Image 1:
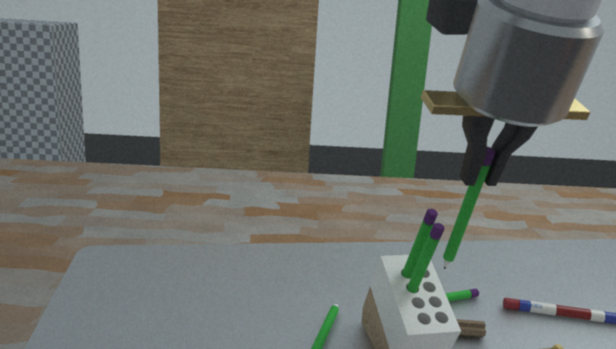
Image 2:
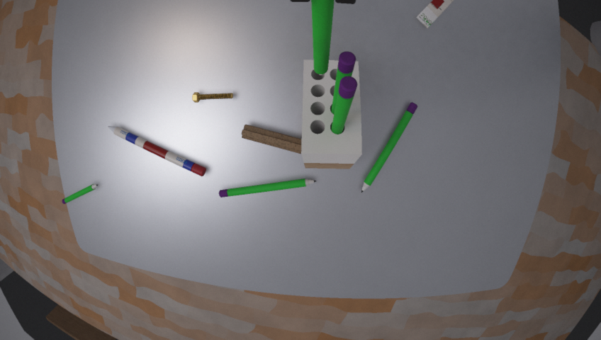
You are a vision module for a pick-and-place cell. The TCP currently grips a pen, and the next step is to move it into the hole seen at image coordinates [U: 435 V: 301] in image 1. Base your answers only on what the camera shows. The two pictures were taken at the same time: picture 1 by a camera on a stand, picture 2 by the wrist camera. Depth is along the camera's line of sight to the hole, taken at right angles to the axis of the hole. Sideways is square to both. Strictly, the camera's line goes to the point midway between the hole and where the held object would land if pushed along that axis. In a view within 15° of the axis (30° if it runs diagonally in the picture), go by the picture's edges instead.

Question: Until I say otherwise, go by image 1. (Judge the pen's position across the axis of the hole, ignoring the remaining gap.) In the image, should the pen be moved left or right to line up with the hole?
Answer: Right
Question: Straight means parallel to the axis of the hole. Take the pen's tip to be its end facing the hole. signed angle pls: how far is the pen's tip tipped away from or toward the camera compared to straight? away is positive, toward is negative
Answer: -5°
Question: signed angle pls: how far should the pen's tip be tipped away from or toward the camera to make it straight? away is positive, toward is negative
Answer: +5°
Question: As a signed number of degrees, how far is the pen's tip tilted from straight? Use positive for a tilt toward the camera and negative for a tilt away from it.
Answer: +5°
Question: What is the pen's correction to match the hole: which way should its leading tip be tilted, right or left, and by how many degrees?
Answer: Left, 4 degrees
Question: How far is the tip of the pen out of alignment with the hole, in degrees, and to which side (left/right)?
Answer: 4 degrees, right
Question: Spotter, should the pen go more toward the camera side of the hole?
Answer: Yes
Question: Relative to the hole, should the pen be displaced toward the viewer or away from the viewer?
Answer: Toward the viewer
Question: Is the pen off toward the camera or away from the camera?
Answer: away from the camera
